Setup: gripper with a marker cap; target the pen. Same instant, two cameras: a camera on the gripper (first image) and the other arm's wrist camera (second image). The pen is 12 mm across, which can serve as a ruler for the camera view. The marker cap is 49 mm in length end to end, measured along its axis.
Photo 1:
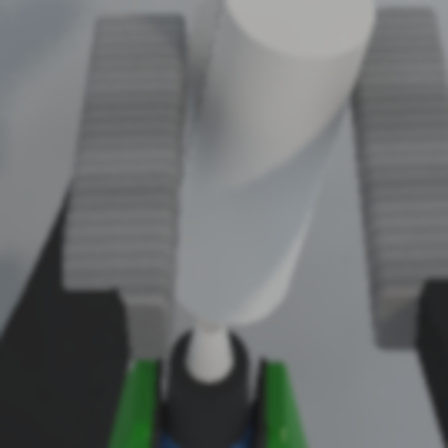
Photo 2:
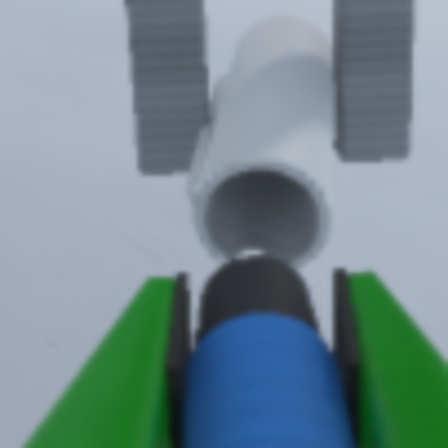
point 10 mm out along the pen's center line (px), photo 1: (213, 272)
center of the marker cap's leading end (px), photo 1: (226, 268)
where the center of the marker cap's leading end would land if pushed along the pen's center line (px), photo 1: (223, 322)
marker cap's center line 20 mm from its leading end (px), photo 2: (272, 144)
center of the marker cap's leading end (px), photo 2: (261, 220)
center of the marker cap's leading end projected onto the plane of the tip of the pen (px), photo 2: (267, 264)
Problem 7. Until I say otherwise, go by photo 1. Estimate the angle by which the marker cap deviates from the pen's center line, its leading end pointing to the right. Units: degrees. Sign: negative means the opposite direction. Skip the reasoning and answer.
-7.1
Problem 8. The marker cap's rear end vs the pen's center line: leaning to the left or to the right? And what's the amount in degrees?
7.1° right
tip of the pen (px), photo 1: (211, 322)
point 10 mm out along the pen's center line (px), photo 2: (247, 224)
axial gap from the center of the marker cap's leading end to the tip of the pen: 10.8 mm
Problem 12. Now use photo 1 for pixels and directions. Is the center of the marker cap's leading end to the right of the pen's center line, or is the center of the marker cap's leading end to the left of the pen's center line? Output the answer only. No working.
right
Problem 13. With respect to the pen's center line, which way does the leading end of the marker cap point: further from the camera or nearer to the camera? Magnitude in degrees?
4.0° further
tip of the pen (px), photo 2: (251, 265)
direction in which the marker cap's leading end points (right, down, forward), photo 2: [-0.06, 0.47, -0.88]
